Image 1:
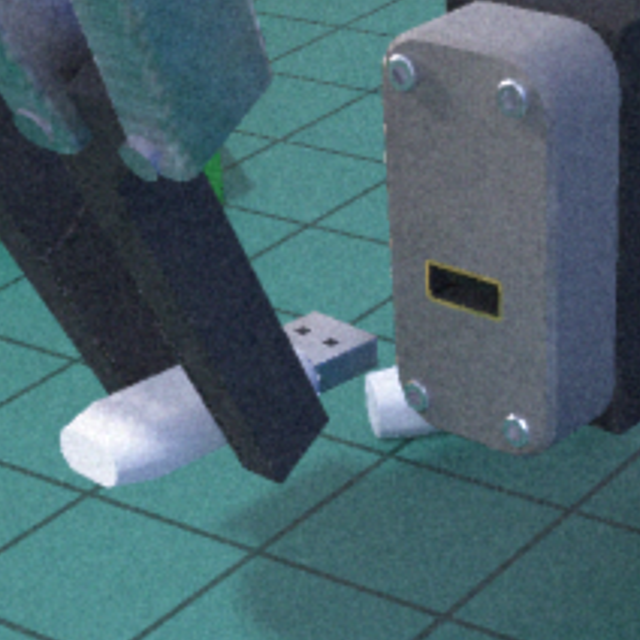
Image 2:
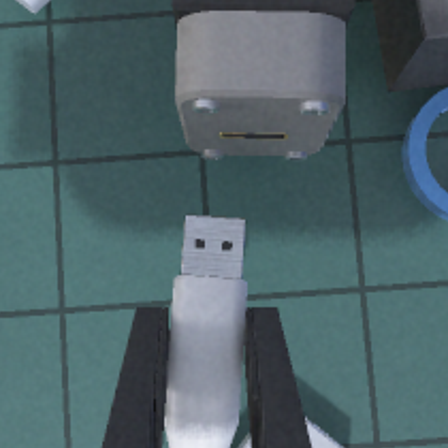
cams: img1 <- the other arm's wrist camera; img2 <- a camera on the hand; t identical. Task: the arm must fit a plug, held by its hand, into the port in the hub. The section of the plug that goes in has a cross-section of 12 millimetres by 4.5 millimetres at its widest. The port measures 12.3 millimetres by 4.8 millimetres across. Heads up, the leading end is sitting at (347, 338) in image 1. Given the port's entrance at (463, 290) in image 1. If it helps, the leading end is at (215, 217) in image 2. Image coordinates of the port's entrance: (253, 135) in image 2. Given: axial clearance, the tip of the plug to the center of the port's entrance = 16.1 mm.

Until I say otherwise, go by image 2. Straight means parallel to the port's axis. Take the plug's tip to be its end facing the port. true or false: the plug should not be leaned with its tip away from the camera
true
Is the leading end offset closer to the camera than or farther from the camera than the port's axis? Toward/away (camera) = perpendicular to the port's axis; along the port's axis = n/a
farther
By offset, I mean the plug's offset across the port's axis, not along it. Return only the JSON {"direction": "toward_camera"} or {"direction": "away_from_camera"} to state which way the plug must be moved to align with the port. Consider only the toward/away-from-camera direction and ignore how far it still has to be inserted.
{"direction": "toward_camera"}
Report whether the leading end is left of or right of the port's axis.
left
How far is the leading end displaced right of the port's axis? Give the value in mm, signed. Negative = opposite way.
-7.2
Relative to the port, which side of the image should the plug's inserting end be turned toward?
Left
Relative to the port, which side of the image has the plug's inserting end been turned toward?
Right
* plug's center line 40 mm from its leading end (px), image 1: (119, 443)
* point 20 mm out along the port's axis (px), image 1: (367, 344)
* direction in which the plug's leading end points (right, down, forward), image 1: [0.70, -0.44, 0.56]
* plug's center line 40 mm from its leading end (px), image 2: (200, 425)
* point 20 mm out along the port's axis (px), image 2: (251, 236)
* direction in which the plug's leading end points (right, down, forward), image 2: [0.07, -0.98, 0.19]
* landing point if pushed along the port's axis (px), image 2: (217, 137)
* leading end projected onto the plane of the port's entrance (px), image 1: (424, 296)
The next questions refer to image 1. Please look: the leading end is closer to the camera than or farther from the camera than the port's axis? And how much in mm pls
farther, 7.4 mm
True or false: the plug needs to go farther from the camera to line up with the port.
False
